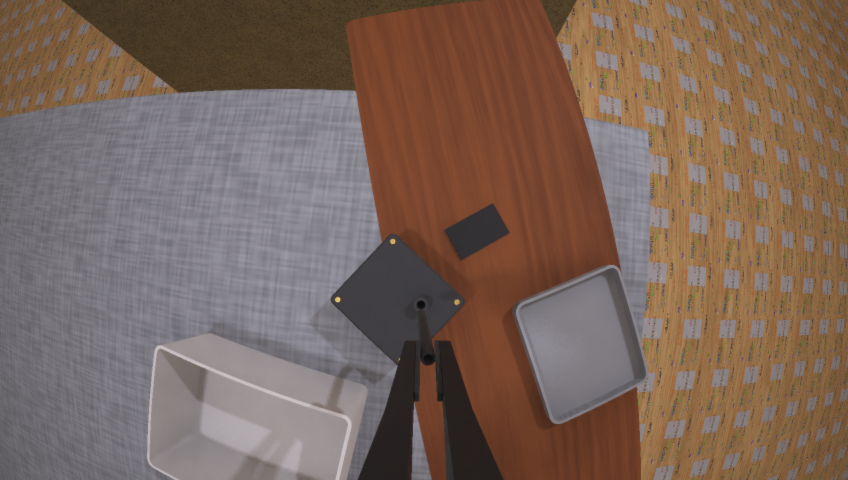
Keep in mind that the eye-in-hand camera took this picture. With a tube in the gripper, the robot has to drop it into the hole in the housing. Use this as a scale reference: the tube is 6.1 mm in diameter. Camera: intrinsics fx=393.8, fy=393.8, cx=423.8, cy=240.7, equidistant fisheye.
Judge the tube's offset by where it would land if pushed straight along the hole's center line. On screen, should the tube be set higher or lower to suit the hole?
higher

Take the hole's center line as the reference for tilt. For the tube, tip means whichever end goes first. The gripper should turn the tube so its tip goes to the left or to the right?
So the tip goes to the right.

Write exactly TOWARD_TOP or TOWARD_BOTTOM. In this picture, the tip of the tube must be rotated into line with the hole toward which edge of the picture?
TOWARD_BOTTOM

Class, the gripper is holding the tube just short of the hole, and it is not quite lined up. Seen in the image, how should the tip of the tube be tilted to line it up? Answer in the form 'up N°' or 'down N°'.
down 6.9°
